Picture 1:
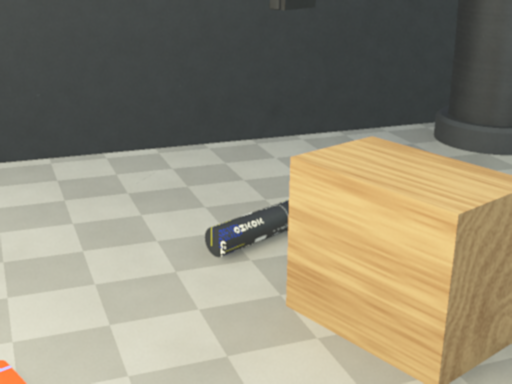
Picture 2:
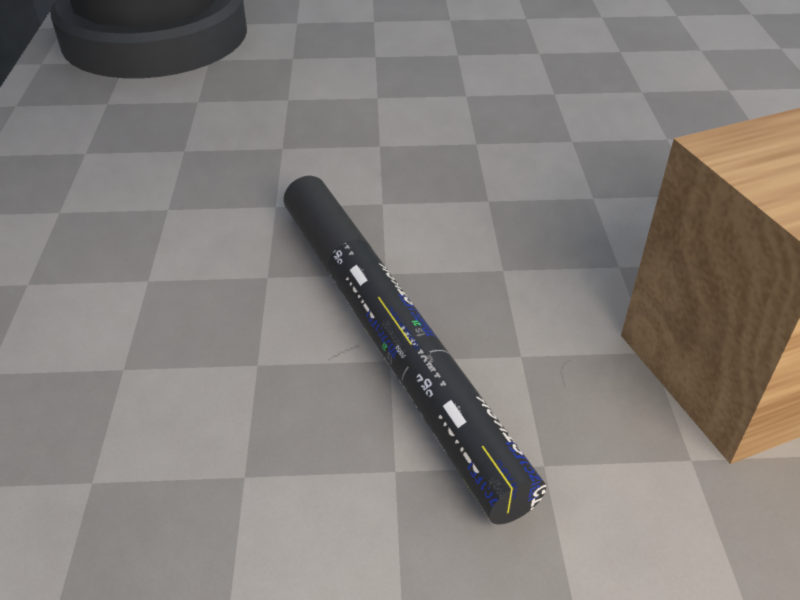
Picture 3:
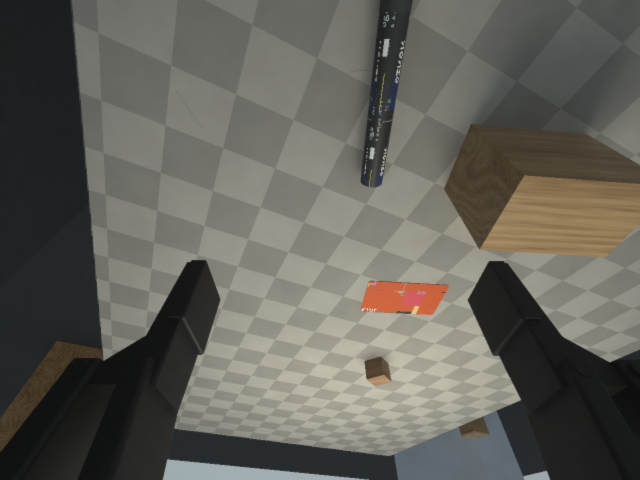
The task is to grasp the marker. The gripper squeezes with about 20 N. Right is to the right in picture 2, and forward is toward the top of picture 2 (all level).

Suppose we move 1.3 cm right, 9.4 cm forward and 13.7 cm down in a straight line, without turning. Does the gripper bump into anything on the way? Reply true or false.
true
